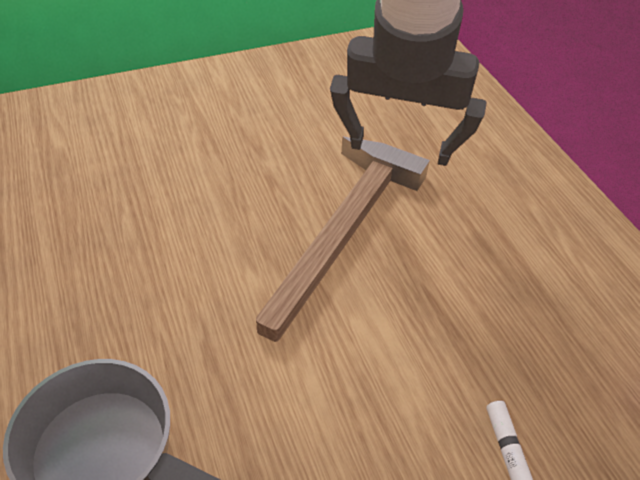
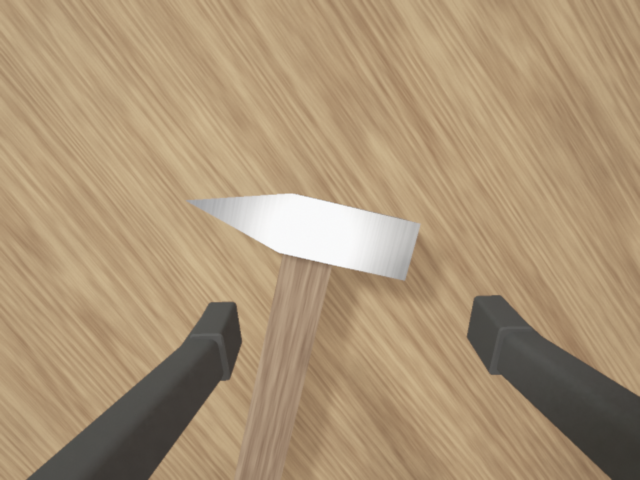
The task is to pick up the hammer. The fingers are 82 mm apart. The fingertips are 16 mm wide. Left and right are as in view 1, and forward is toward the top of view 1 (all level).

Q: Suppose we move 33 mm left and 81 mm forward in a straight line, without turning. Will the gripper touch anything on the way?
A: No.
